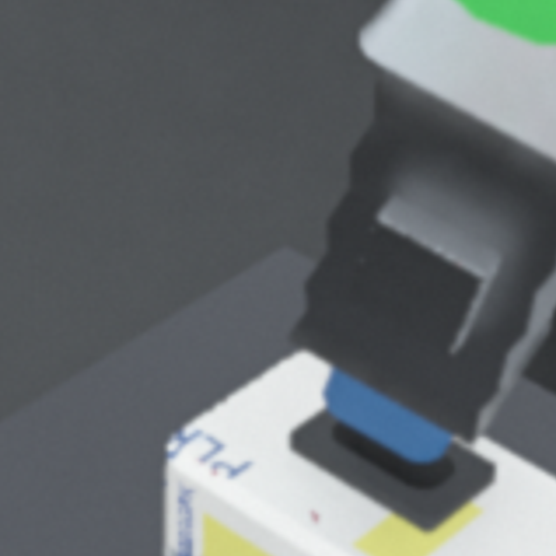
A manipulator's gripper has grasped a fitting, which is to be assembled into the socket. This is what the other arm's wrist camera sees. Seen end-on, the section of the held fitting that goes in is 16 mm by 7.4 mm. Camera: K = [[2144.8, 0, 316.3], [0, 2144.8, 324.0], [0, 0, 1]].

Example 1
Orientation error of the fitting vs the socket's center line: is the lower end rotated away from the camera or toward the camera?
away

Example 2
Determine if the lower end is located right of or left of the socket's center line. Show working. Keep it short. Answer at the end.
Lower end at [384, 419], socket at [392, 449]
Gap along the axis ≈ 6.1 mm
Pushed straight in, it lands at [380, 458]
Its miss has a component of 11.0 px left
Scale that way ≈ 8.33 px/mm
Offset = 11.0 / 8.33 = 1.3 mm
So: left

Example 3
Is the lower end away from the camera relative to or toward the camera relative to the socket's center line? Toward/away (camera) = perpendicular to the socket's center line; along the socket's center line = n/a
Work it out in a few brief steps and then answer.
Lower end at [384, 419], socket at [392, 449]
Gap along the axis ≈ 6.1 mm
Pushed straight in, it lands at [380, 458]
Its miss has a component of 9.6 px toward the camera
Scale that way ≈ 5.44 px/mm
Offset = 9.6 / 5.44 = 1.8 mm
So: toward

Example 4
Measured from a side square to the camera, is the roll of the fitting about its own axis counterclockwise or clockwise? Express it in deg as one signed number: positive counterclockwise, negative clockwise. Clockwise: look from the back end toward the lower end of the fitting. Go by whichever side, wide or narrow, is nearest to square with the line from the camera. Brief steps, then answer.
Across its lower end, its midline runs from [329, 387] to [440, 451]
Square to the camera, that would run from [325, 394] to [444, 444]
So it's rolled about 9° clockwise
So: -9

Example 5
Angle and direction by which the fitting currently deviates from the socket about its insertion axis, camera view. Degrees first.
14° counterclockwise

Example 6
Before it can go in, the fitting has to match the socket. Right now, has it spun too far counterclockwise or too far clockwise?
counterclockwise

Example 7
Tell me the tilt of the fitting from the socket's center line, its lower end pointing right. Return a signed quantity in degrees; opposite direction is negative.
-11
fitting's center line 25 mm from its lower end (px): [443, 278]
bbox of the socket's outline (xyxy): [331, 411, 454, 489]
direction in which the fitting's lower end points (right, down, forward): [-0.24, 0.65, 0.72]
